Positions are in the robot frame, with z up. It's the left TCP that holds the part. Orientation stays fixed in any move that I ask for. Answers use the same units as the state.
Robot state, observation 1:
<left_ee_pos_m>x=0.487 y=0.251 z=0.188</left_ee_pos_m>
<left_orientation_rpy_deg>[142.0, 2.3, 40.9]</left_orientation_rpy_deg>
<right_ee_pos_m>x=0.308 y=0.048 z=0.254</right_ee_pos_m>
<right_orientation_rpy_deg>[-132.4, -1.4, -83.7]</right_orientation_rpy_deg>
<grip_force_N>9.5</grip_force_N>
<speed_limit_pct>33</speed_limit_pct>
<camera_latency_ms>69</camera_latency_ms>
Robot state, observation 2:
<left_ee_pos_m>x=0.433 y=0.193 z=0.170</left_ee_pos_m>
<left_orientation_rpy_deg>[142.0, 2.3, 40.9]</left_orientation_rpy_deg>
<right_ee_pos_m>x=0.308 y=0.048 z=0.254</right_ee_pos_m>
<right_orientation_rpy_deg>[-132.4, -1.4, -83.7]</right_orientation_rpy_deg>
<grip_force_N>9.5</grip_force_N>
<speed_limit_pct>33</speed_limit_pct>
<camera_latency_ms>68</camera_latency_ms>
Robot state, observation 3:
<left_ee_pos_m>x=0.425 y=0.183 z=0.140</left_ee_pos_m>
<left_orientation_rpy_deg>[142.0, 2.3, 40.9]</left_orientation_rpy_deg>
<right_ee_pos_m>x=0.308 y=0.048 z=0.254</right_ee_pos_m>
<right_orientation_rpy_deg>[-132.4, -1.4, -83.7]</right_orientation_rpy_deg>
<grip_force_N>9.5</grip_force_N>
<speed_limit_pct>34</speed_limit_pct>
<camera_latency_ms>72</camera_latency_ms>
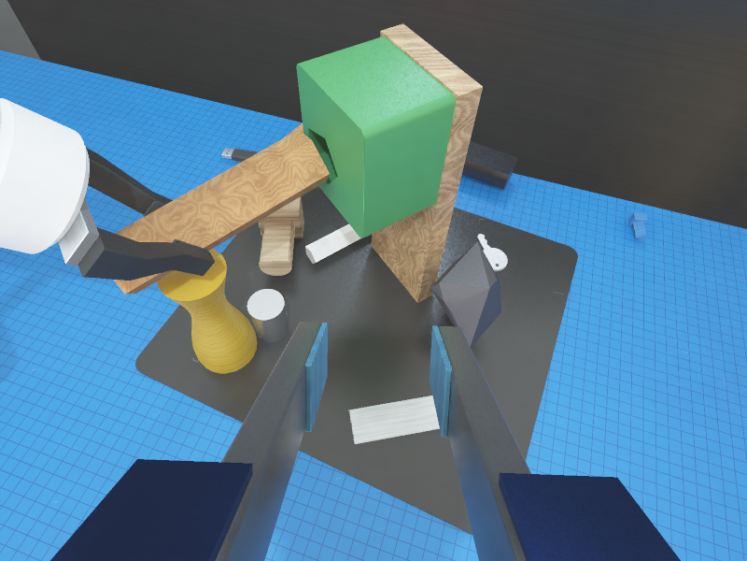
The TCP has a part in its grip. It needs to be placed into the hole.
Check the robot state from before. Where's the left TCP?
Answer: x=0.425 y=0.183 z=0.140
